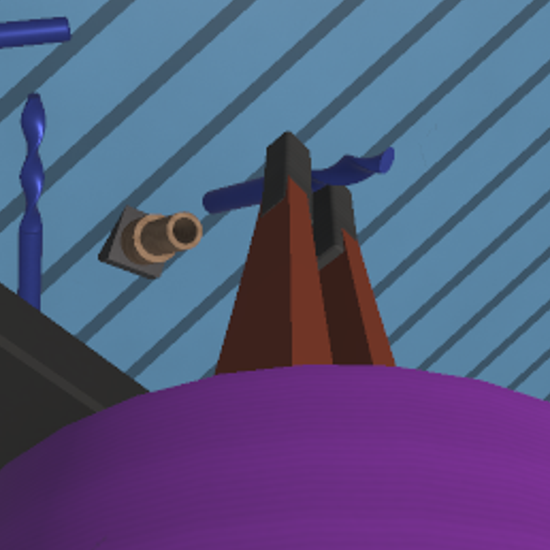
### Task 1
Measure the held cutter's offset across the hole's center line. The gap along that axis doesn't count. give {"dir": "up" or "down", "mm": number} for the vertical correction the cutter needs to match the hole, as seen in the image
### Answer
{"dir": "down", "mm": 6}
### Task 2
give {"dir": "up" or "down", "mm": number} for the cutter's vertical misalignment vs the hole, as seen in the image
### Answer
{"dir": "up", "mm": 6}
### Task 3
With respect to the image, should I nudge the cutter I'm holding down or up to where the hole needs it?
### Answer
down
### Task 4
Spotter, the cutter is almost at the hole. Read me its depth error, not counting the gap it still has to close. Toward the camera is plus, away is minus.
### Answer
-8 mm
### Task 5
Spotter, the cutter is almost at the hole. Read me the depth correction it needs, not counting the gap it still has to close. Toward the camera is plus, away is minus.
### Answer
+8 mm
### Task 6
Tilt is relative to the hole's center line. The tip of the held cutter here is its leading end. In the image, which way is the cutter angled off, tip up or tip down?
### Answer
Tip up
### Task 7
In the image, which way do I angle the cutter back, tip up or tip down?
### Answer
Tip down
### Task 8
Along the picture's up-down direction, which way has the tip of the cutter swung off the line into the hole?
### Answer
Upward
